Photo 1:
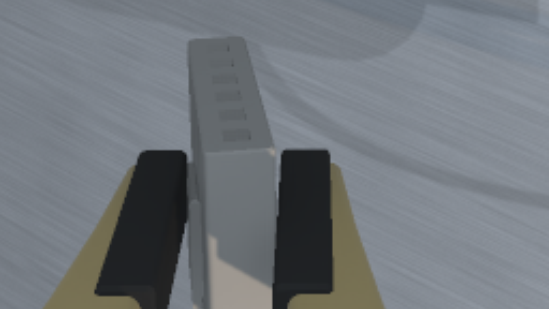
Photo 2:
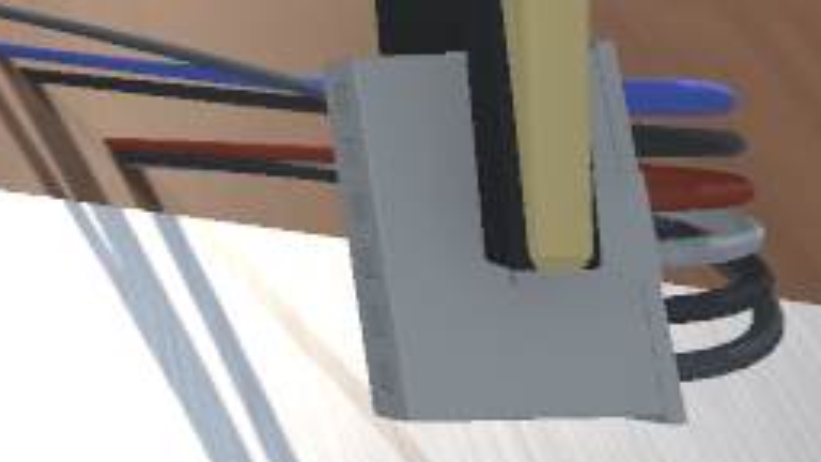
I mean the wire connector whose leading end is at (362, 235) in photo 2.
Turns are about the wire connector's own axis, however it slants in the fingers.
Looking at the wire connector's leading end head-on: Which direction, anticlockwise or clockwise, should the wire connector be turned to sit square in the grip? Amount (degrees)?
Clockwise, 8.9 degrees

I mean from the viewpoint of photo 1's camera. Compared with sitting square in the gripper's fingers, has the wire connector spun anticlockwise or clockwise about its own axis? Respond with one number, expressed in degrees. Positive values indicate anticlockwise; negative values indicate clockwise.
8.9

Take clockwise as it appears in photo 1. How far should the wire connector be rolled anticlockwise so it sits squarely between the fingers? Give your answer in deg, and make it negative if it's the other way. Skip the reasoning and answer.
-8.9

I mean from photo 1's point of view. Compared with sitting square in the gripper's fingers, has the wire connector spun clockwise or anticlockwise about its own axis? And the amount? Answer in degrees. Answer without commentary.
Anticlockwise, 8.9 degrees
